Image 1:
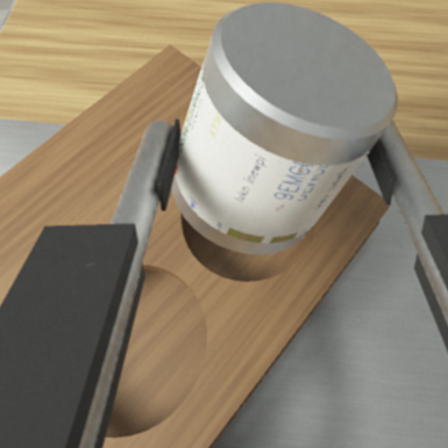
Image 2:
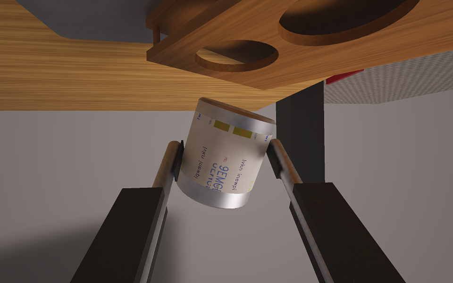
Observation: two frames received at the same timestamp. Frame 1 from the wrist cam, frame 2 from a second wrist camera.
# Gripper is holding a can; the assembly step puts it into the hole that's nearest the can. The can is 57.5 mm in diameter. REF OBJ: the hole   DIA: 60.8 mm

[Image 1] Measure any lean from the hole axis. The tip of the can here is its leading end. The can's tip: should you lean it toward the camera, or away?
away

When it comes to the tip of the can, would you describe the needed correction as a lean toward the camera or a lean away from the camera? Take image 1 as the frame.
Away

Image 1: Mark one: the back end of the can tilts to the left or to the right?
right

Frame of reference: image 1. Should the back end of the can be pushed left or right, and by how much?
Left, 19°

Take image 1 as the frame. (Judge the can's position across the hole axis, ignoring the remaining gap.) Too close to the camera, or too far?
Too close.

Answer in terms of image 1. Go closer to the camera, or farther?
Farther.
